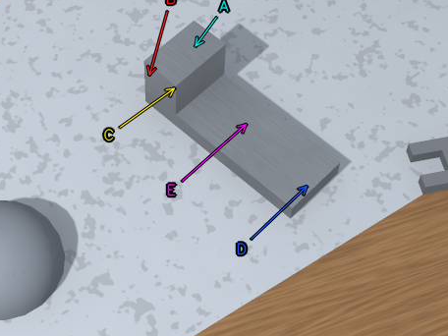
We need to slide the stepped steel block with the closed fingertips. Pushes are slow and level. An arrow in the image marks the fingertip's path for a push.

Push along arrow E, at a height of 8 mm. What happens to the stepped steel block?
It slides, and turns counterclockwise by about 35° (seen from above).
